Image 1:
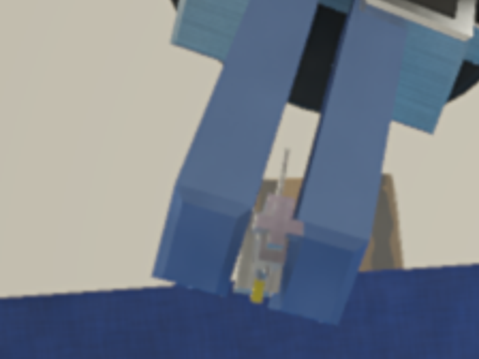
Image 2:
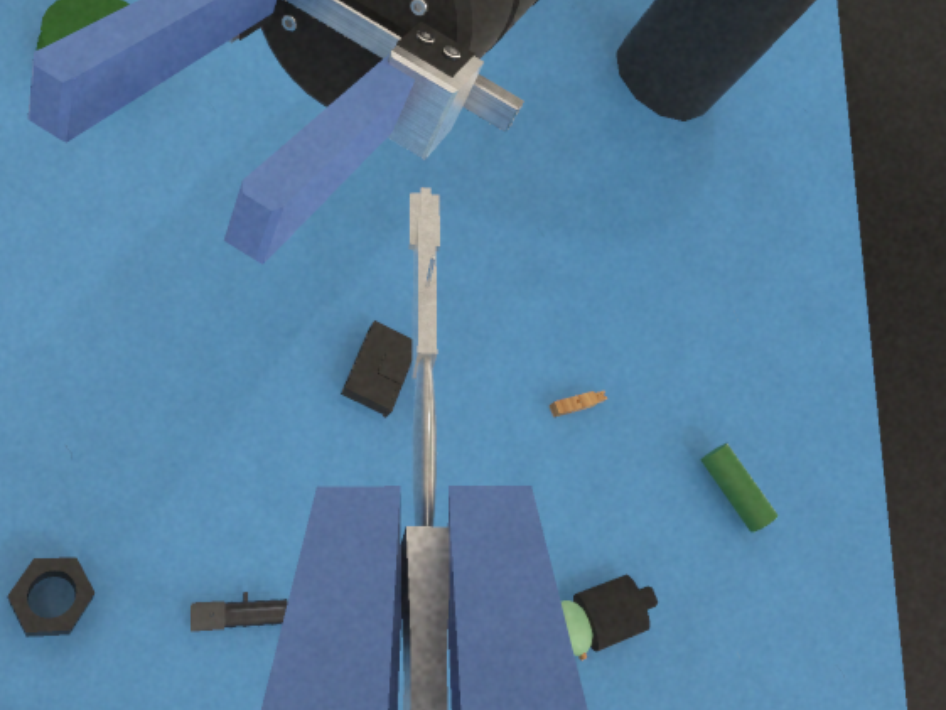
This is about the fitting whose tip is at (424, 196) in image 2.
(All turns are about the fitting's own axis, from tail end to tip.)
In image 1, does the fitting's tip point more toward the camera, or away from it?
toward
